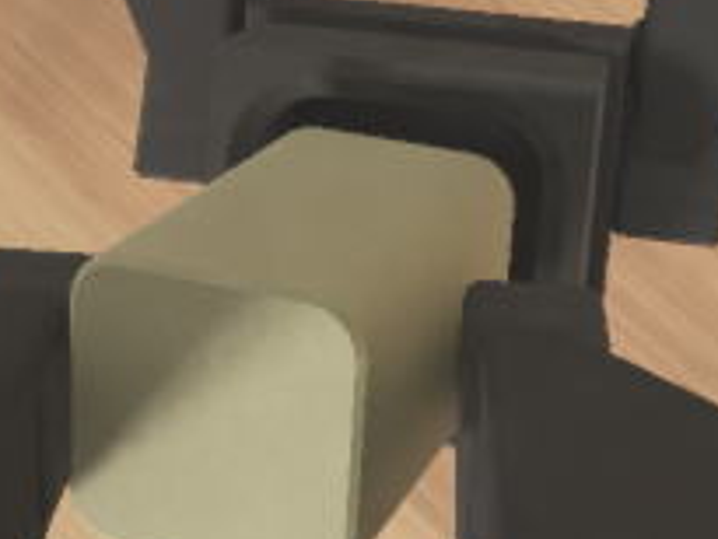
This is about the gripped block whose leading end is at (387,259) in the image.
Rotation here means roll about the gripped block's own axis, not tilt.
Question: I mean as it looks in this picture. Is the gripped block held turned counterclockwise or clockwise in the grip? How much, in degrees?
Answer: clockwise, 1°
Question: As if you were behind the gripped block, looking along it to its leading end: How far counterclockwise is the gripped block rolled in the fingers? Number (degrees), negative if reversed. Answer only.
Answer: -1
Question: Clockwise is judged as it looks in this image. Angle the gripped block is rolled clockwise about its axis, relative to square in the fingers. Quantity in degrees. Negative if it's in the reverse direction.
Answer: 1
